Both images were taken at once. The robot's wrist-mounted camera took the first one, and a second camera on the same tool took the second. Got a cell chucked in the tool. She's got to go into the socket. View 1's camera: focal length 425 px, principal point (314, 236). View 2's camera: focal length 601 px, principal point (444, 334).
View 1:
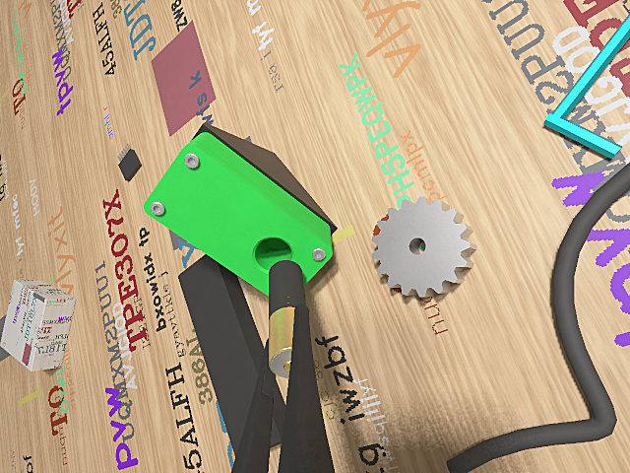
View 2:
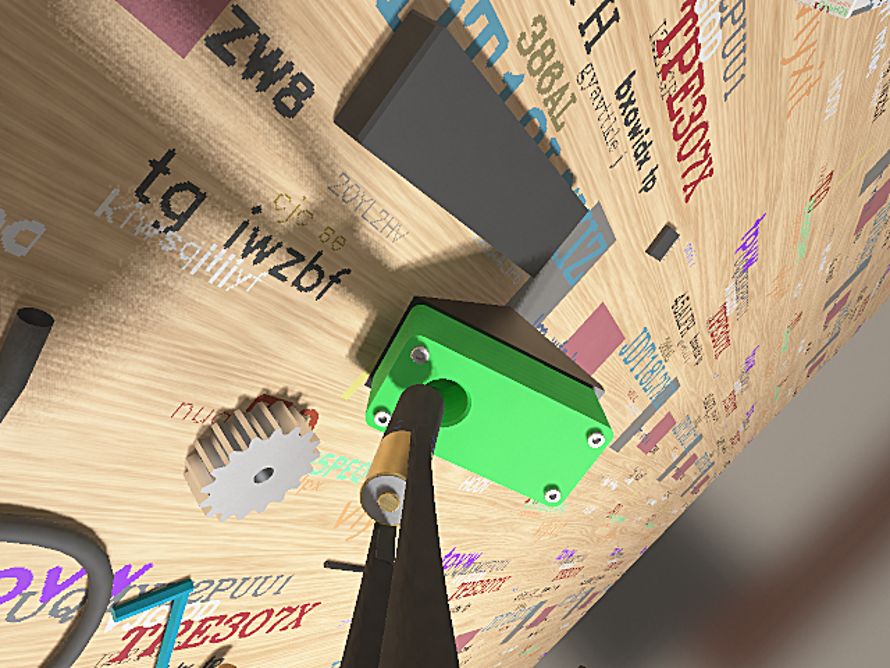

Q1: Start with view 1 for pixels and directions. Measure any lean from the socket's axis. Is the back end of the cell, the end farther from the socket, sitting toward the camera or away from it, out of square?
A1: Away from it

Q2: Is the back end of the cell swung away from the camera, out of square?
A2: Yes

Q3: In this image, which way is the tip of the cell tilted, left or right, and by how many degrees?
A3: Left, 6 degrees

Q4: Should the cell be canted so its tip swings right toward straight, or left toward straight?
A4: Right

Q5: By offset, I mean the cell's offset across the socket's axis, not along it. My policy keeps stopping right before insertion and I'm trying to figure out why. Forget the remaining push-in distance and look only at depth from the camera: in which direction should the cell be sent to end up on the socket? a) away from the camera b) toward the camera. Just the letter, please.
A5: b

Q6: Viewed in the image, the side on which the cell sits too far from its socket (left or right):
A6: Right

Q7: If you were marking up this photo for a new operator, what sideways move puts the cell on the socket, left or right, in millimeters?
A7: Left, 6.3 mm
